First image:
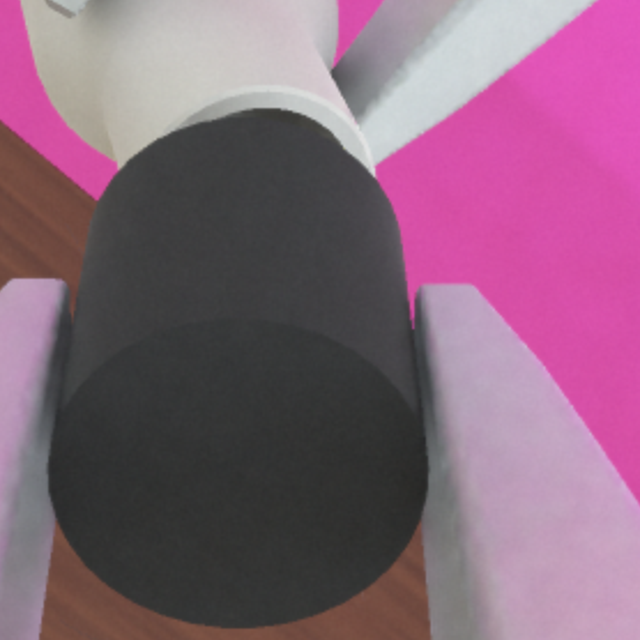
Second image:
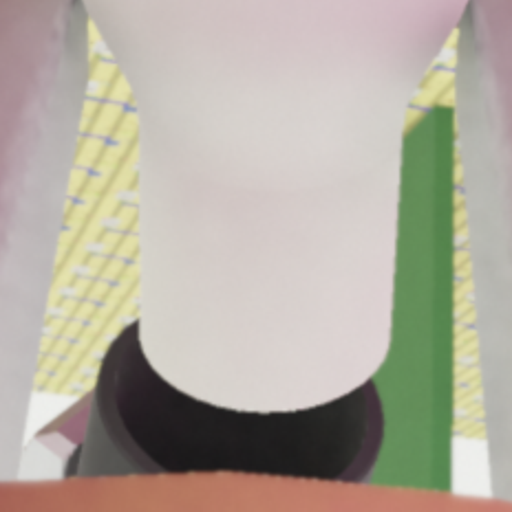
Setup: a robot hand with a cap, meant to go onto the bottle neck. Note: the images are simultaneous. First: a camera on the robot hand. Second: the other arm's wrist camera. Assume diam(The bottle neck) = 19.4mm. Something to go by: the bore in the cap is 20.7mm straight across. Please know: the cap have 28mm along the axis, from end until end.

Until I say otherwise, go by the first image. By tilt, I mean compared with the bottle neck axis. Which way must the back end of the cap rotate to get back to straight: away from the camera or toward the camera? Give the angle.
Away from the camera, 4°
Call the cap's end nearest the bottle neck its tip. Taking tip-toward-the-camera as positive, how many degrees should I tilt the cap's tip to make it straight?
4 degrees
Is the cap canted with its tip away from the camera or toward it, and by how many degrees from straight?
Tip away from the camera, 4°
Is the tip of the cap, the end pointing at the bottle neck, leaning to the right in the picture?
Yes
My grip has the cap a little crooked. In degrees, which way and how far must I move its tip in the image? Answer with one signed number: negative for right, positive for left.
11°
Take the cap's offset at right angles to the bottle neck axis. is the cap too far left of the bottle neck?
yes
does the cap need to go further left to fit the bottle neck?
no
